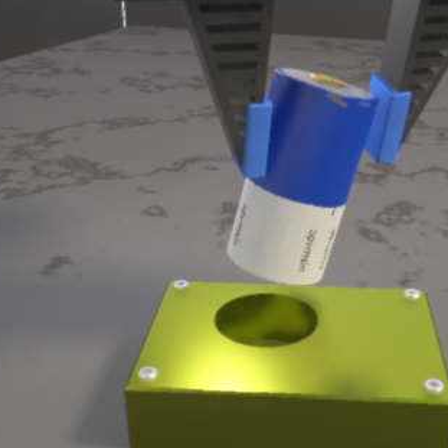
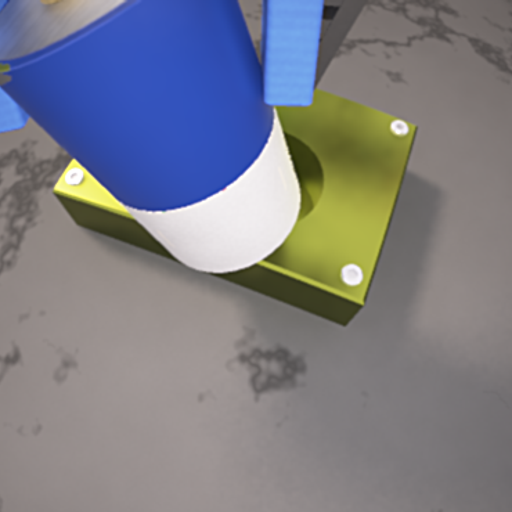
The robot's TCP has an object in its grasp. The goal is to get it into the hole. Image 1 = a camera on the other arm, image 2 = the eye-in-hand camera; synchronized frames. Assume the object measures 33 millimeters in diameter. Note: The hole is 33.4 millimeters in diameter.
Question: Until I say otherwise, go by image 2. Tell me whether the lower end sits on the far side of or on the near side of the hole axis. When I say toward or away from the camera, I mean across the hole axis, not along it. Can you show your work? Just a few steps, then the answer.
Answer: Image 2: lower end at (227, 205), hole at (261, 175)
Image 1: lower end at (274, 262), hole at (266, 318)
Let g be the gap along the axis, d the offset away from image 2's camera, and s the offset to the right in image 2
s ≈ -8.2 mm
In image 2 it looks -7.2 mm out along the axis: 0.56 g + 0.82 d + 0.05 s = -7.2
In image 1 it looks 18.6 mm out along the axis: 0.86 g - 0.49 d - 0.16 s = 18.6
Solving: g = 11.1 mm, d = -15.8 mm
Final answer: near side

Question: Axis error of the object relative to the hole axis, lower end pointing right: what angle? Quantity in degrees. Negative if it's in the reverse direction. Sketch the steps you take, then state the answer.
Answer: Lower end at (227, 205)
50 mm back along its center line: (119, 34)
If it were straight, that would be at (215, 20)
The difference has a component of 98.3 px left
At about 7.45 px/mm, that's 98.3 / 7.45 = 13.2 mm
Its top leans asin(13.2 / 50) = 15° that way, so its lower end points right
Final answer: 15

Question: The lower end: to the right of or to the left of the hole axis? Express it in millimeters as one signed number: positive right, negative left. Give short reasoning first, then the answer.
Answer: Lower end at (227, 205), hole at (261, 175)
Gap along the axis ≈ 11.1 mm
Pushed straight in, it lands at (229, 227)
Its miss has a component of 32.0 px left
Scale that way ≈ 3.92 px/mm
Offset = 32.0 / 3.92 = 8.2 mm
Final answer: -8.2

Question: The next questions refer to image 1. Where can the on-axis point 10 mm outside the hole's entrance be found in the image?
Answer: (266, 291)

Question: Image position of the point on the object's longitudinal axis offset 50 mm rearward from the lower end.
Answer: (317, 118)

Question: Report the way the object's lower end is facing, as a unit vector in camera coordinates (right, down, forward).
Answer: [-0.27, 0.90, 0.36]

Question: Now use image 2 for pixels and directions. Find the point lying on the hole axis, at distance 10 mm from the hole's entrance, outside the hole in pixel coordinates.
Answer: (262, 152)

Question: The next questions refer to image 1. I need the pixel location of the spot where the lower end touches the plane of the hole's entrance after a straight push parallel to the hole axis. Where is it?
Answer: (274, 292)
